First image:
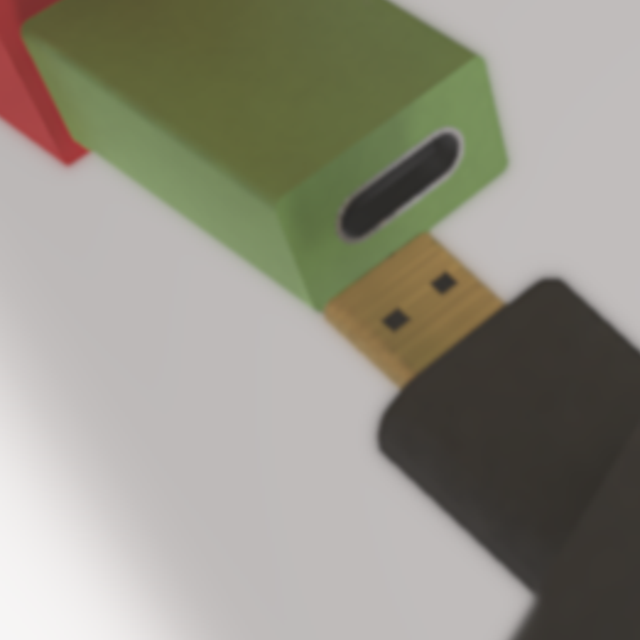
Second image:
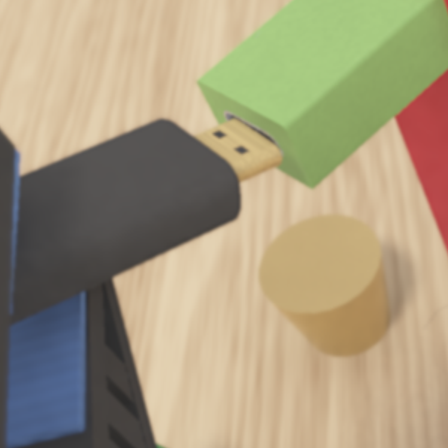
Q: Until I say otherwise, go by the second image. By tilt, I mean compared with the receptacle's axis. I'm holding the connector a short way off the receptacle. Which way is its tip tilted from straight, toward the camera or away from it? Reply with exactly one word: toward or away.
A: away

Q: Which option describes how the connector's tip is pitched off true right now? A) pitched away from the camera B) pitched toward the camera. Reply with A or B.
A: A

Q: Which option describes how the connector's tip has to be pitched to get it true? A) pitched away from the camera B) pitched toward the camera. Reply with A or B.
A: B

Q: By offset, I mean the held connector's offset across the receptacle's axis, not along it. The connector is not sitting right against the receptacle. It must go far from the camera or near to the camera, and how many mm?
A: Far from the camera, by 4.9 mm.

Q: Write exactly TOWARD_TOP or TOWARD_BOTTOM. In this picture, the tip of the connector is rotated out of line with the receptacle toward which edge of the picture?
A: TOWARD_BOTTOM

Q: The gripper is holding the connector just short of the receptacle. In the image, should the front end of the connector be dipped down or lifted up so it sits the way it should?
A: up

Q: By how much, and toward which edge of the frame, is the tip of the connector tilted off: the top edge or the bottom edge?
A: 15° toward the bottom edge

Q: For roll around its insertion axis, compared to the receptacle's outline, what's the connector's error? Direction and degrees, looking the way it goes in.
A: Clockwise 5°

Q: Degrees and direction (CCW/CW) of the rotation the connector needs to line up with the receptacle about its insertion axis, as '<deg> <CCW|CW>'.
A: 5 CCW
